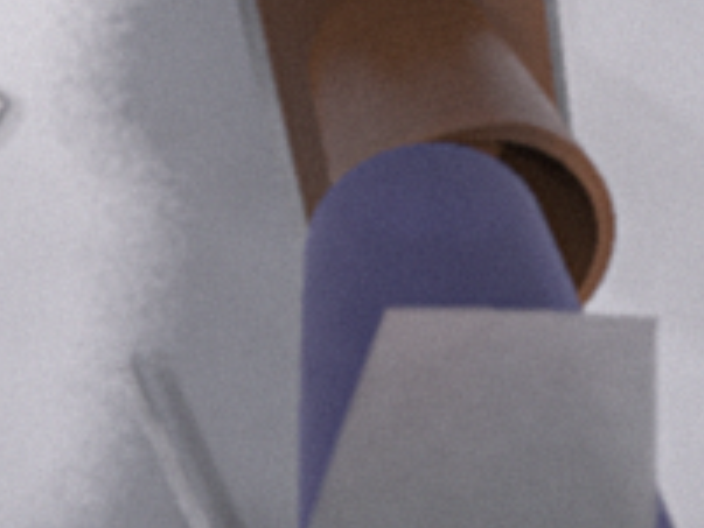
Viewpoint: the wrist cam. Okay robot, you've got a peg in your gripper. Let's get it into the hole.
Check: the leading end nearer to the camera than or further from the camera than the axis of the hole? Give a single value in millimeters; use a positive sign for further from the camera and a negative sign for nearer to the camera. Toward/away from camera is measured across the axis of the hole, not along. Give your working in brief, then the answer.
Leading end at [425, 257], hole at [486, 246]
Gap along the axis ≈ 7.5 mm
Pushed straight in, it lands at [414, 227]
Its miss has a component of 45.1 px nearer to the camera
Scale that way ≈ 8.75 px/mm
Offset = 45.1 / 8.75 = 5.2 mm
Answer: -5.2

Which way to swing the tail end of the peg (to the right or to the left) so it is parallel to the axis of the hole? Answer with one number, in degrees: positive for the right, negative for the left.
3

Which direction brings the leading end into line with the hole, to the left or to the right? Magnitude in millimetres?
5.9 mm right

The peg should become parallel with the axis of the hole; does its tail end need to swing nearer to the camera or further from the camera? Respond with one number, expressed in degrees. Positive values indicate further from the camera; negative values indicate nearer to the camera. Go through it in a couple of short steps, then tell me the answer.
If it were straight, the peg would be seen about 27° from end-on
It's seen about 22° from end-on
Its tail end leans 27 - 22 = 5° nearer to the camera, so its leading end points further from the camera
Answer: 5
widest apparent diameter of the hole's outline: 232 px
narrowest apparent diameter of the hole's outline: 199 px
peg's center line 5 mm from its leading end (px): [429, 277]
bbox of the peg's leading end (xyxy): [303, 143, 546, 364]
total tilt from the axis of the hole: 6°
